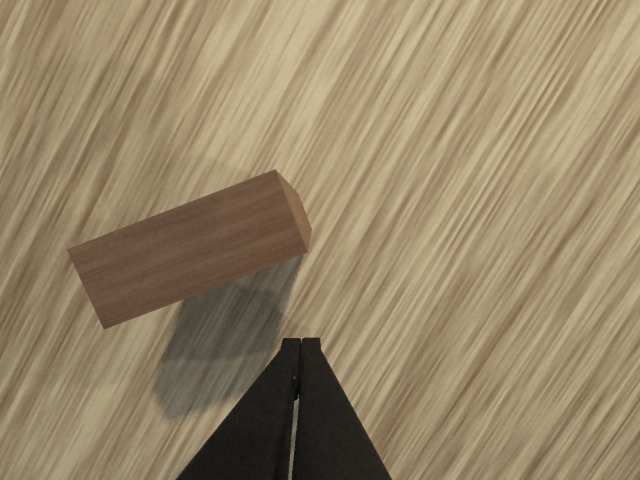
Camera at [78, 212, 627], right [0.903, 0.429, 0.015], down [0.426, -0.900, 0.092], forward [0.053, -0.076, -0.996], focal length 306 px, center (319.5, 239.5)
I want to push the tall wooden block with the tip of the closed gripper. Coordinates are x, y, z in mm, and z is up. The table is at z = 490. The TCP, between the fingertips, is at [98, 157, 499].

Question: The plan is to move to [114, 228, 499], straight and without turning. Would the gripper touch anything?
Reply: No

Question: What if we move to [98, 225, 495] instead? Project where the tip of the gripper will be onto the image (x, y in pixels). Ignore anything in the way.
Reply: [369, 204]

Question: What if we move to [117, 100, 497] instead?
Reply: [287, 472]

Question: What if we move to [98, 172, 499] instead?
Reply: [316, 315]
